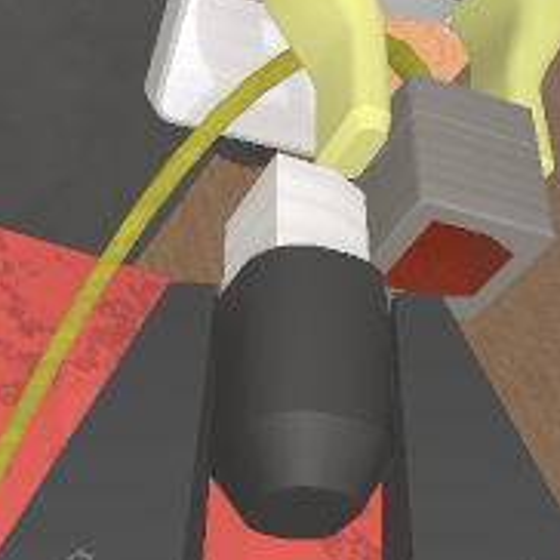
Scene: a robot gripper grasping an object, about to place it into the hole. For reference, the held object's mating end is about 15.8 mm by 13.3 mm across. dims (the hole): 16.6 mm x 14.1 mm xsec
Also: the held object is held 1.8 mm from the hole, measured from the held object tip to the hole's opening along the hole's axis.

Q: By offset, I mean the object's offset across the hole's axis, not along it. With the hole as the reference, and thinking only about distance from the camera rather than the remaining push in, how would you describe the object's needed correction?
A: Further from the camera
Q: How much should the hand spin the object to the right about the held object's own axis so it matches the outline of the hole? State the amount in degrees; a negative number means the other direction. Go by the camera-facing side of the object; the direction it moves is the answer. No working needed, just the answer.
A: -2
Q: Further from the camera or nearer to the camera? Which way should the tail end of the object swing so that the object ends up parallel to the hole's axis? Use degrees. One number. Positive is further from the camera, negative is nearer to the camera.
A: +1
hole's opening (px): (448, 265)
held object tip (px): (298, 202)
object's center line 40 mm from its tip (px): (302, 500)
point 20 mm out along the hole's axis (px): (462, 394)
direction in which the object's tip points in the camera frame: [0.02, -0.74, 0.67]
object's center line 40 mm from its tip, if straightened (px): (298, 502)
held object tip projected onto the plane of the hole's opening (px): (297, 192)
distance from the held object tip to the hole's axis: 26.6 mm
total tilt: 1°
